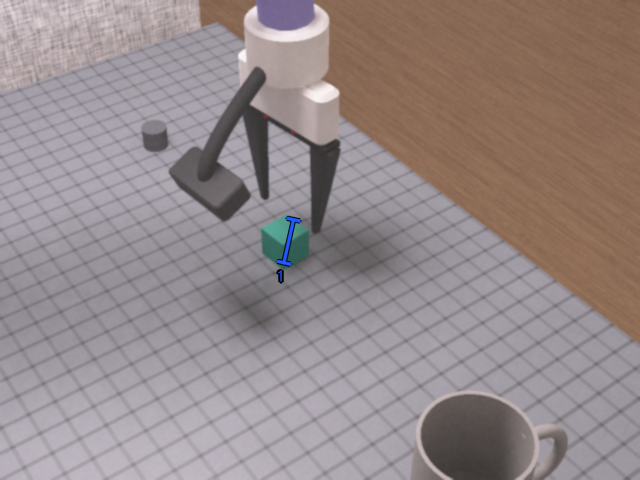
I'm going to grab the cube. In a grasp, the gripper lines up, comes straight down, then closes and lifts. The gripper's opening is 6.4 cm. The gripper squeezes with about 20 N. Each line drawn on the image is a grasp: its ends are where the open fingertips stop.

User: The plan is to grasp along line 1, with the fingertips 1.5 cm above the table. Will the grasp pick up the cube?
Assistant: Yes
